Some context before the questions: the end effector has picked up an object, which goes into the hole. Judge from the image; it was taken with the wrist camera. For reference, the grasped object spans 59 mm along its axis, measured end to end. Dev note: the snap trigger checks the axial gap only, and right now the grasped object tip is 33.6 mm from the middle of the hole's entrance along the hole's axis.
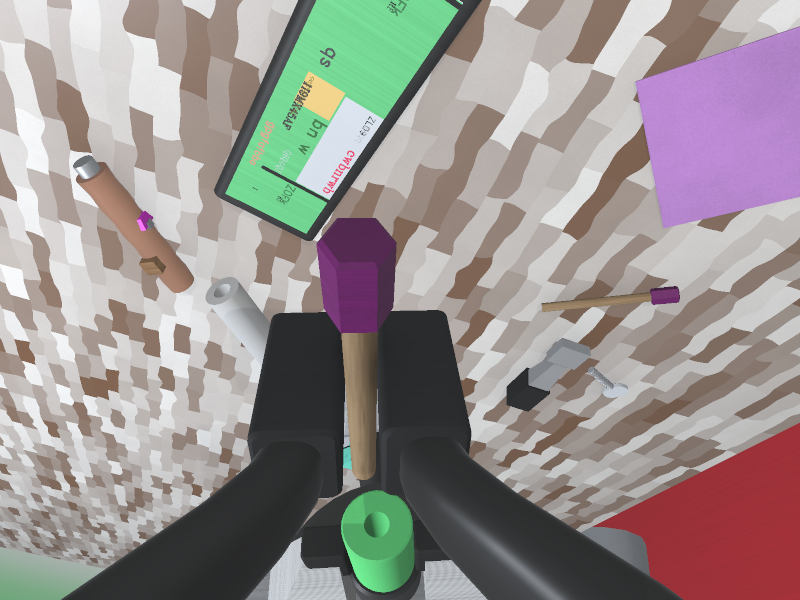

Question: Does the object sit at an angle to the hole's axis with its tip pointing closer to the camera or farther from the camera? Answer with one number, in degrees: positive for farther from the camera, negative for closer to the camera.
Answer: 4.3
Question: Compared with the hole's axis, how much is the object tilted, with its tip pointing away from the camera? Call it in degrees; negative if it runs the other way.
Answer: 4.3
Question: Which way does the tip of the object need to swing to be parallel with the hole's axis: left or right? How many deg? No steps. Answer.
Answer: 3.5° right
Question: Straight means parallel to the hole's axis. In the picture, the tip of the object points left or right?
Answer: left
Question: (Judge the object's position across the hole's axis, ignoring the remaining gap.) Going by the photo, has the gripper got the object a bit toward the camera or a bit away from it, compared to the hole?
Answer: A bit toward the camera, 1.5 mm.
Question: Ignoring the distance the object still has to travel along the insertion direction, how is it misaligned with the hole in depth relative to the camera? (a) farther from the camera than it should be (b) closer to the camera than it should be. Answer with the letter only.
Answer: b
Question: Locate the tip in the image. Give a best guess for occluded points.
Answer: [363, 468]
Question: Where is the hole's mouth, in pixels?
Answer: [376, 524]
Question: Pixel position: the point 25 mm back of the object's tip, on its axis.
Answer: [361, 404]
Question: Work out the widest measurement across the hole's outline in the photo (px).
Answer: 26
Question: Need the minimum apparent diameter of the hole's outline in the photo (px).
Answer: 25
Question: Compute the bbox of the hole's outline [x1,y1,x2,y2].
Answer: [364, 511, 389, 537]
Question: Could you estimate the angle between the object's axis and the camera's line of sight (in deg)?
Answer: 20.4
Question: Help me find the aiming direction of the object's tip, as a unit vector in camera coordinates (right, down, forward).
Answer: [-0.04, 0.58, 0.81]
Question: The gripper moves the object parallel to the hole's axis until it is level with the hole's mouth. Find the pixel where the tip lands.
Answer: [376, 531]
